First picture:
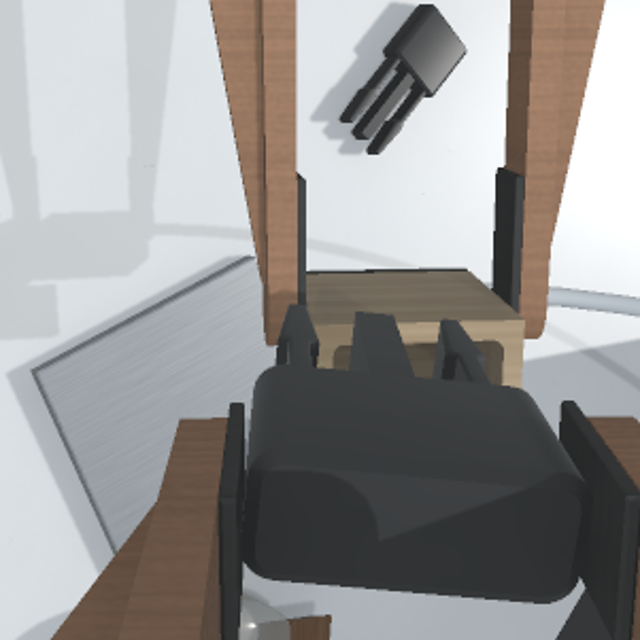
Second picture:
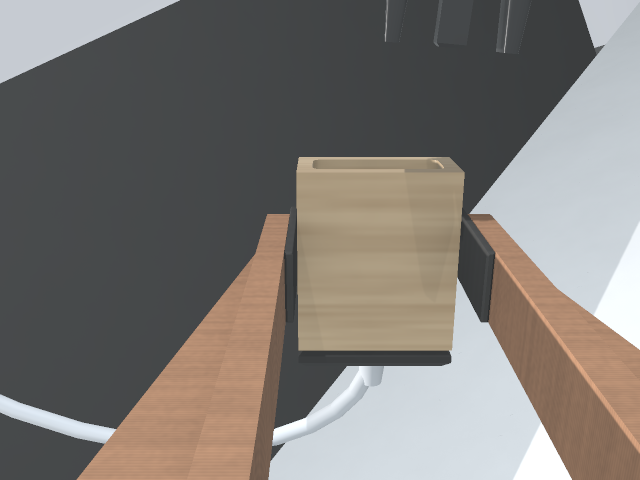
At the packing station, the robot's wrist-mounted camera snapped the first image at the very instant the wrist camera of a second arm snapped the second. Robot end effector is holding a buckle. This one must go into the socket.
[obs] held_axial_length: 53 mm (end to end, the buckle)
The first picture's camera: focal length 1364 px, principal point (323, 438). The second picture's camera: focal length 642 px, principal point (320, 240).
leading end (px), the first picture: (370, 344)
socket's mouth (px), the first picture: (418, 373)
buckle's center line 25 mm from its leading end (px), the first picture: (387, 413)
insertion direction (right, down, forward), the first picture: [-0.12, -0.31, 0.94]
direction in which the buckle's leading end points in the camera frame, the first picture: [-0.03, -0.31, 0.95]
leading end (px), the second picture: (448, 47)
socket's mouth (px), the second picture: (377, 164)
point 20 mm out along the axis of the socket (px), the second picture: (380, 35)
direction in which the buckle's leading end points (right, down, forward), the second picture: [-0.09, 0.95, 0.31]
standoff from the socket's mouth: 18.4 mm
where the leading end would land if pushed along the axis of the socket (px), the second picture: (441, 175)
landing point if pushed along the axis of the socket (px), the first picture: (346, 306)

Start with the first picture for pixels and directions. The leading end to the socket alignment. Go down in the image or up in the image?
down

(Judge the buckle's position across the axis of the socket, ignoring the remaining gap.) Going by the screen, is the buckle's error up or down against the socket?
The error is up on the screen.

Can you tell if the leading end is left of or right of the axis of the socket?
left

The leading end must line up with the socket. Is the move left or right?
right

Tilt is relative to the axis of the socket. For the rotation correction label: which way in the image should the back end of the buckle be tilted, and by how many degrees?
Right, 5°

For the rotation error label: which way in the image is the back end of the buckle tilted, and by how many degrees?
Left, 5°

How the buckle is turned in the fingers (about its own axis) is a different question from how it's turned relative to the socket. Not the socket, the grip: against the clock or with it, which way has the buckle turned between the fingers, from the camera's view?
with

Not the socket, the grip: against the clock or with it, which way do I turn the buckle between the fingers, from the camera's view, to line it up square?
against

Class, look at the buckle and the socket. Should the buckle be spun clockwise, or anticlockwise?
anticlockwise

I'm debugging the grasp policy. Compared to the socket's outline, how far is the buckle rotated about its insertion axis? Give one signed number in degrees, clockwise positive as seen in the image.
6°
